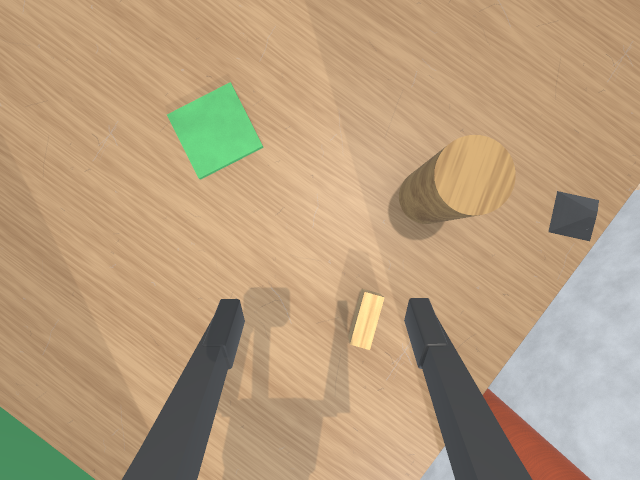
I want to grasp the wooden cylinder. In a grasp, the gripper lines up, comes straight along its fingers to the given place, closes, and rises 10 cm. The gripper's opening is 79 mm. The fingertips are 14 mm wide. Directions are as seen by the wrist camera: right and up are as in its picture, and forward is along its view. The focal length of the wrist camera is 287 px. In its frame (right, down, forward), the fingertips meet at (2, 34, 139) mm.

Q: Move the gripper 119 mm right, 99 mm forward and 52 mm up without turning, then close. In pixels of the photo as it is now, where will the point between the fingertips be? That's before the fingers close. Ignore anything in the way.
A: (465, 218)

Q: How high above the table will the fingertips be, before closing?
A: 66 mm

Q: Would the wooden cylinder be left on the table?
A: Yes.
